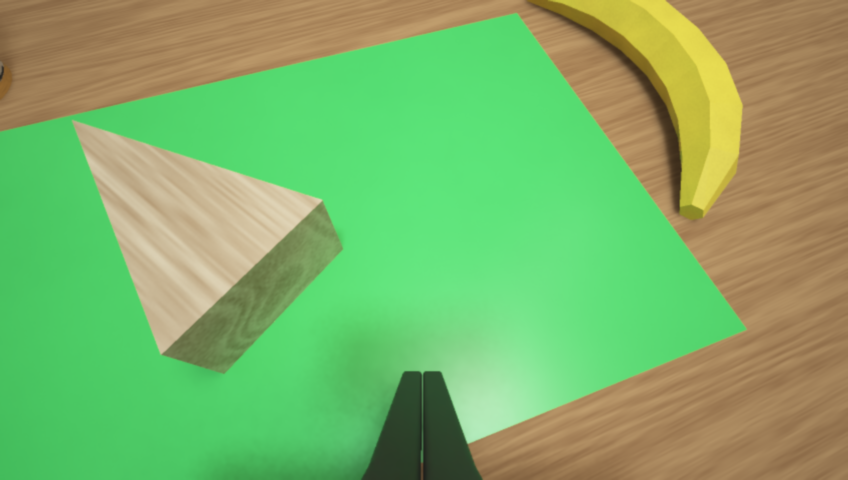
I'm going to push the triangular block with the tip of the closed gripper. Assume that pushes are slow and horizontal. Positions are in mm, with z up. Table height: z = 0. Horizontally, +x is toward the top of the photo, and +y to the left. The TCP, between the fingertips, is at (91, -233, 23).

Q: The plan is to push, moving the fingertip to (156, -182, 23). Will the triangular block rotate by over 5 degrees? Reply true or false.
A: true

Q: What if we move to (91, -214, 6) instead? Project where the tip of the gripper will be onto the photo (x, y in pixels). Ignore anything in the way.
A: (367, 397)

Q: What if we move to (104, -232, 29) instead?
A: (416, 349)

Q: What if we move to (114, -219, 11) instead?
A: (384, 332)
